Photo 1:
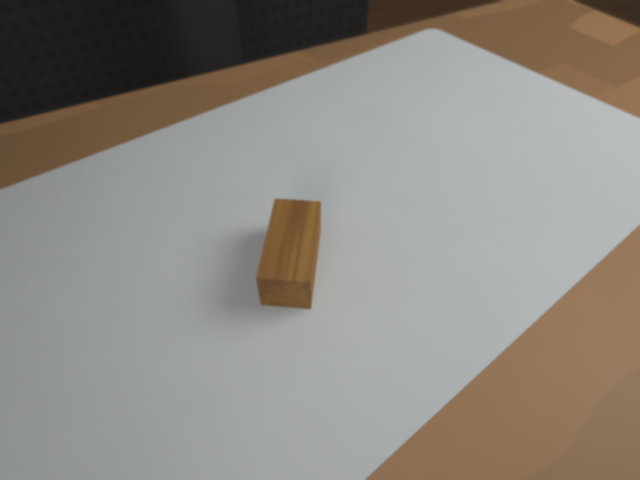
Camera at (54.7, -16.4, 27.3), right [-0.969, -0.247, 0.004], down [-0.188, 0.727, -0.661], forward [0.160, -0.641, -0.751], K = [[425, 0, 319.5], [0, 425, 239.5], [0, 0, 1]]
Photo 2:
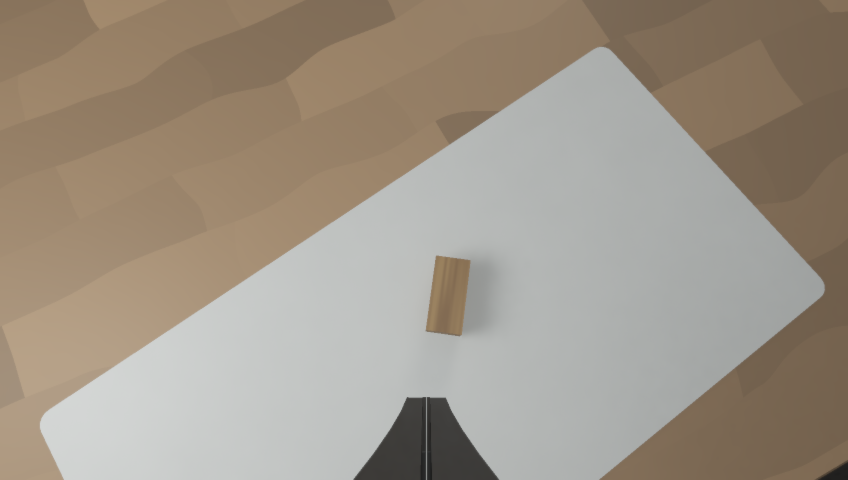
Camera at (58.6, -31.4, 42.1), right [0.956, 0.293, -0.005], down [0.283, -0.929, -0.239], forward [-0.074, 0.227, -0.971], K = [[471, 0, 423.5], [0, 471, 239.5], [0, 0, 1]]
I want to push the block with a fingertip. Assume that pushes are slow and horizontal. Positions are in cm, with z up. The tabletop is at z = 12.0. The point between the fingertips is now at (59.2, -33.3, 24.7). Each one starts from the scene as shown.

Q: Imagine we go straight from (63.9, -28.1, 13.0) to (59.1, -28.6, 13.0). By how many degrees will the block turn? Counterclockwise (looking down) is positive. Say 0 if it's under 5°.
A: -34

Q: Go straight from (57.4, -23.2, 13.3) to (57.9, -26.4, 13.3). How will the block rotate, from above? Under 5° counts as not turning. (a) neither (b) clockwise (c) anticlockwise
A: c

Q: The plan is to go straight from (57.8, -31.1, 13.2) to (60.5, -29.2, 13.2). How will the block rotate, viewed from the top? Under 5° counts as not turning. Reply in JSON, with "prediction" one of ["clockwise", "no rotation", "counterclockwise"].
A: {"prediction": "counterclockwise"}
